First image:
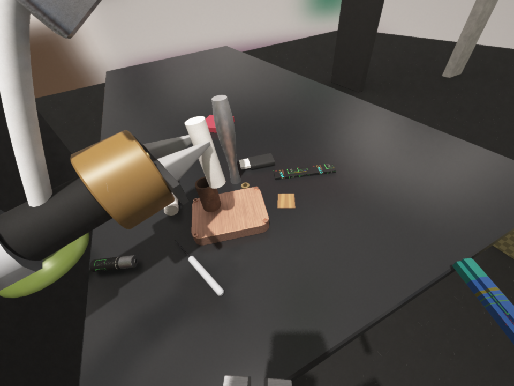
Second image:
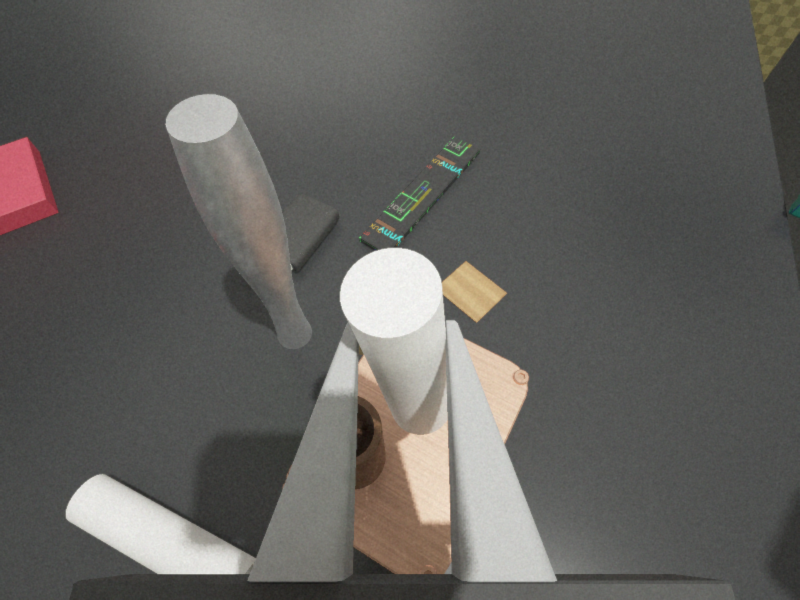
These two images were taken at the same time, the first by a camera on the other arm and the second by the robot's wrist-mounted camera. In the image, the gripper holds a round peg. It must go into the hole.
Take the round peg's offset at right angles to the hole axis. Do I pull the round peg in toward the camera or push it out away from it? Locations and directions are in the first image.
Push it out away from the camera, 22 mm.

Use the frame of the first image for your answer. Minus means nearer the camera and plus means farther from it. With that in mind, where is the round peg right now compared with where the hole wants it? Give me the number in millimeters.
-22 mm

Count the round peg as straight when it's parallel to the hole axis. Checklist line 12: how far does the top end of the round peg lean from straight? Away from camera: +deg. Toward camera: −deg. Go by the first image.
5.6°

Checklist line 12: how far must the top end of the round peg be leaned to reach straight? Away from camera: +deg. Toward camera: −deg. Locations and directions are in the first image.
-5.6°

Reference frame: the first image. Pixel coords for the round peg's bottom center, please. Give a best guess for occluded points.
(217, 183)

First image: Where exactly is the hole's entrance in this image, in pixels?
(204, 182)

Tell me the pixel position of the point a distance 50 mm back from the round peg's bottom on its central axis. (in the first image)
(203, 144)

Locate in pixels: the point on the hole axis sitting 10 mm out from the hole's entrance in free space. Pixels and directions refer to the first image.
(202, 176)

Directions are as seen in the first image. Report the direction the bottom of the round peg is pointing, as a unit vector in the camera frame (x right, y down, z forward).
[0.18, 0.76, 0.62]

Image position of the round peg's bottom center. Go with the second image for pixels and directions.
(421, 404)

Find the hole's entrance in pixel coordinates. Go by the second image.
(344, 429)

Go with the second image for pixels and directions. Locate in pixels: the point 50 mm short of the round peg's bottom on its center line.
(404, 342)

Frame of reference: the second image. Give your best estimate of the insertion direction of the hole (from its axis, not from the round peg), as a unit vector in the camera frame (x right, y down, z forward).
[0.00, 0.50, 0.86]

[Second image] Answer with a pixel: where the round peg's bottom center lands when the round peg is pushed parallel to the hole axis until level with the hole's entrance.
(419, 414)

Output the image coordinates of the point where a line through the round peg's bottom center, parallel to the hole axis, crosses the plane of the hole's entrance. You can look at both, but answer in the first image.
(219, 190)
